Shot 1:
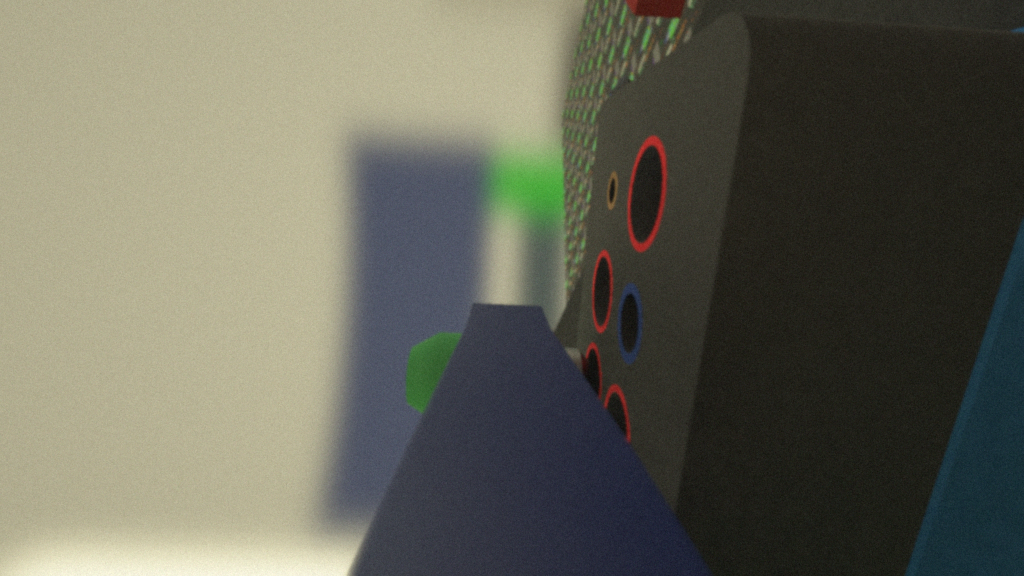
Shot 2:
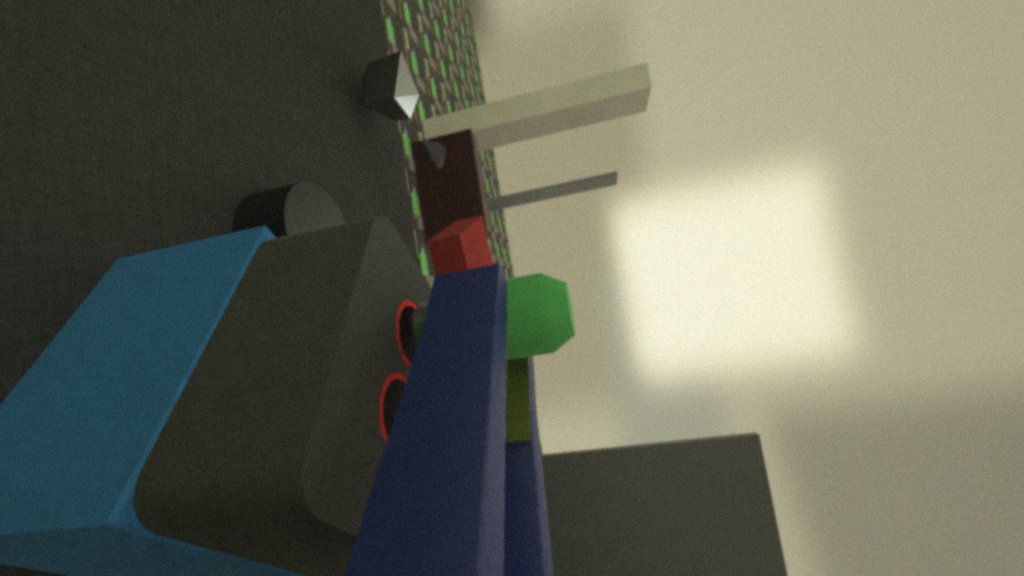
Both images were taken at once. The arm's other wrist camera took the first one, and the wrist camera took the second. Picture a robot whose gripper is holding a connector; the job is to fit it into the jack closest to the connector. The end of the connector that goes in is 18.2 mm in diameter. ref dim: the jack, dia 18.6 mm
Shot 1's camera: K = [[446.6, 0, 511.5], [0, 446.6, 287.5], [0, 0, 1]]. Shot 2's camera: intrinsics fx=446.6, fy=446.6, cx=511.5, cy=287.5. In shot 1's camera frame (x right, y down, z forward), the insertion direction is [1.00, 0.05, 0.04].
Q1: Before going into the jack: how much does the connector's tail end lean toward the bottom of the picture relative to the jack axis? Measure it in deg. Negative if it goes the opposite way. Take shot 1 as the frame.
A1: 0
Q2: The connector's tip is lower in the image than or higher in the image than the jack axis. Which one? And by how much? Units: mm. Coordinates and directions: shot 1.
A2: 0.0 mm
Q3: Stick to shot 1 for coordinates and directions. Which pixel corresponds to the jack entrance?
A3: (592, 381)
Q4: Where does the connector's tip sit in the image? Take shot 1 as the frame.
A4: (585, 381)
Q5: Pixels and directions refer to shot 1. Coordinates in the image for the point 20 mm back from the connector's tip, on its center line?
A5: (513, 378)
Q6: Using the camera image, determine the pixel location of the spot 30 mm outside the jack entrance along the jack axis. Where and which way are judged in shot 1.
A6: (483, 377)
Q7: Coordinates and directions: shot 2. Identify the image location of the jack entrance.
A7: (412, 334)
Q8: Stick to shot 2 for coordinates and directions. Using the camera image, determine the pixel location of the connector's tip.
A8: (417, 333)
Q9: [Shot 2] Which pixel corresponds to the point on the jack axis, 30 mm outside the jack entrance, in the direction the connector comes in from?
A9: (505, 319)
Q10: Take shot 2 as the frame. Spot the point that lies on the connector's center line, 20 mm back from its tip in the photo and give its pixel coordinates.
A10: (479, 323)
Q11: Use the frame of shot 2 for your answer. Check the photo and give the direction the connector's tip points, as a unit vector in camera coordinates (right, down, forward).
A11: [-0.97, 0.17, 0.18]
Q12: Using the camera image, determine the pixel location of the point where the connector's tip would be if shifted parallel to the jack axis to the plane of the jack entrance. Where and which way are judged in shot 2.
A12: (412, 334)
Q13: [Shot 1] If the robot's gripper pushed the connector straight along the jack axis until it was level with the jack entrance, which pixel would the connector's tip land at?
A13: (592, 381)
